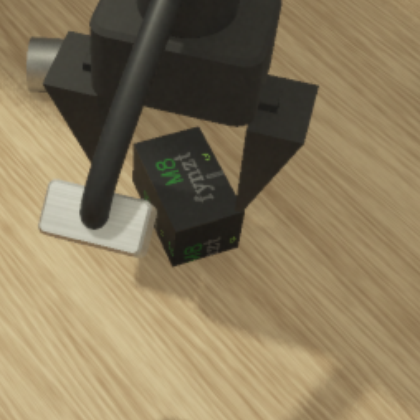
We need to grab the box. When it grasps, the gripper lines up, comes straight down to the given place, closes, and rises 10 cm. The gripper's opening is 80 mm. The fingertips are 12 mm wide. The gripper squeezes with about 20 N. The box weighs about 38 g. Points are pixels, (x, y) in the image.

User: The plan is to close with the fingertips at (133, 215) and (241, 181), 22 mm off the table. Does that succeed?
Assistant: Yes.
